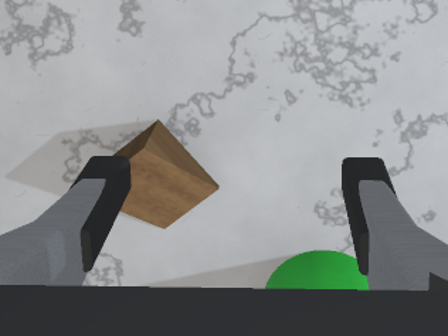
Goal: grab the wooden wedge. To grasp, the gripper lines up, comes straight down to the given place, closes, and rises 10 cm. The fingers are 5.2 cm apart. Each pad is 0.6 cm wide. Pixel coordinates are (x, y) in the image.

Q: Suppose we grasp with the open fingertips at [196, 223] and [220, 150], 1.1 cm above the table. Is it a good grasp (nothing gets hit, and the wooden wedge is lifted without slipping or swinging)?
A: No
